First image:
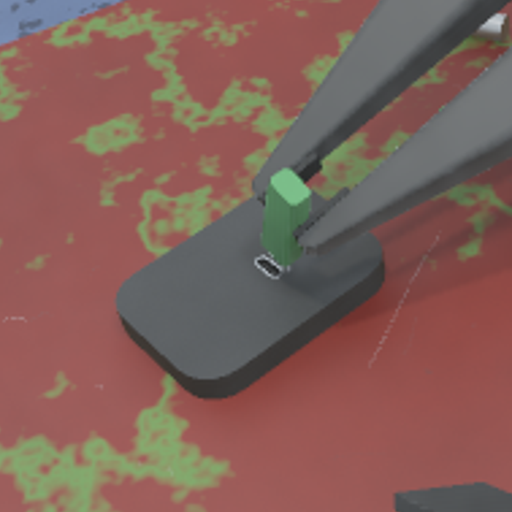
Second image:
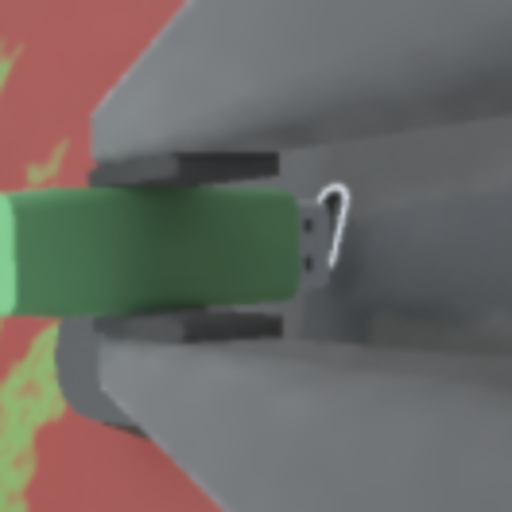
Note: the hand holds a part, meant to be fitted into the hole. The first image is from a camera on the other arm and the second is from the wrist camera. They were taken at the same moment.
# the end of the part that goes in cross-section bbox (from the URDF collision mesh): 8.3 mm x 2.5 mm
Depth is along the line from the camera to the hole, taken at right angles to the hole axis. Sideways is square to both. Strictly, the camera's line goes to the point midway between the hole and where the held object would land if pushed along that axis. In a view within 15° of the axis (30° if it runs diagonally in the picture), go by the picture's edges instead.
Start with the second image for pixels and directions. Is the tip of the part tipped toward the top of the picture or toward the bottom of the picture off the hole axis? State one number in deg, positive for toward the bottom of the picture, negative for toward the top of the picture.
-20
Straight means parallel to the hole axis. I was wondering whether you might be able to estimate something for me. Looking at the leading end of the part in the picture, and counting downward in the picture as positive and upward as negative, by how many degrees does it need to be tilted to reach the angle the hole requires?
+20°
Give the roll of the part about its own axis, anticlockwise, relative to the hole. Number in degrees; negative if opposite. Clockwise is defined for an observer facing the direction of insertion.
0
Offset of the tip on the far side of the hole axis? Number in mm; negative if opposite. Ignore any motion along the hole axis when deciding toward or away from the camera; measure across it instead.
-3.1
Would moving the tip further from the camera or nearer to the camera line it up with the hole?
further
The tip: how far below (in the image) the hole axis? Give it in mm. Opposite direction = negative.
1.4
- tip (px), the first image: x=279, y=260
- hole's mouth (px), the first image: x=269, y=267
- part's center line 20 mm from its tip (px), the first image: x=284, y=225
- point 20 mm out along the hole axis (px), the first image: x=256, y=214
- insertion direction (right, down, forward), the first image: [0.08, 0.65, 0.75]
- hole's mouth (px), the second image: x=326, y=230
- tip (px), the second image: x=321, y=244
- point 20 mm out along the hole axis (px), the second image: x=194, y=152
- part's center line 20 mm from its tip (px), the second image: x=172, y=249
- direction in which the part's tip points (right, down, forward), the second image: [0.76, -0.08, 0.65]
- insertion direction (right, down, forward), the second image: [0.70, 0.29, 0.65]
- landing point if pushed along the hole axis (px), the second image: x=338, y=253
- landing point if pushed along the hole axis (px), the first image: x=281, y=267
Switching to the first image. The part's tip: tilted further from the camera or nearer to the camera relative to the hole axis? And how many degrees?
19 deg further
